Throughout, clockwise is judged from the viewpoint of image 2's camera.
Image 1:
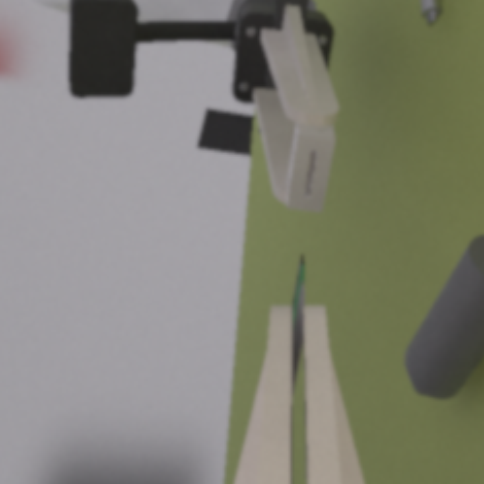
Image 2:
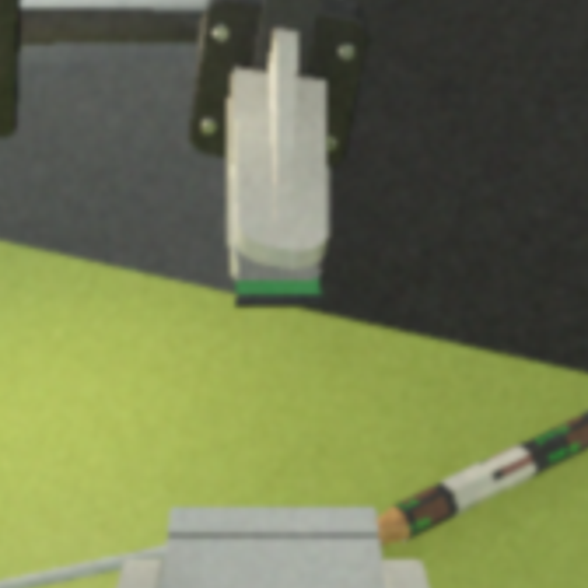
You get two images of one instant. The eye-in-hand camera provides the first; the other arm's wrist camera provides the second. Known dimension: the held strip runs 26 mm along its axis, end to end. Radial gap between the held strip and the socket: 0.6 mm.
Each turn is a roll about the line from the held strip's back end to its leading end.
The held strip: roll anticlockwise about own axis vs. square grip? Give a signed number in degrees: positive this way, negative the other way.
9
